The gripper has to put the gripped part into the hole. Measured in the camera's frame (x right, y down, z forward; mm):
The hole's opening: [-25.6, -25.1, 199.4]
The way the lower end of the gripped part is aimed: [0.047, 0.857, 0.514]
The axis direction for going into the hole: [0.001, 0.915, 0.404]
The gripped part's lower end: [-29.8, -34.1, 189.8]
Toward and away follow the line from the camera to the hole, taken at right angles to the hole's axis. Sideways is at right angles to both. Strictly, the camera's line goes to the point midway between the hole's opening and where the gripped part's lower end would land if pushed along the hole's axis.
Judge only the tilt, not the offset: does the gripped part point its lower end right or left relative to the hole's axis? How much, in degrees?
Right, 4°
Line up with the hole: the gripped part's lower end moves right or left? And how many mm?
Right, 4.9 mm
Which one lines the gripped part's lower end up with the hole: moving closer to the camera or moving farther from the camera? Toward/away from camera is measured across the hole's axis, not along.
Farther
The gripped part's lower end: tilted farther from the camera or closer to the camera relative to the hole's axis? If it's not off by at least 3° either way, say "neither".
Farther
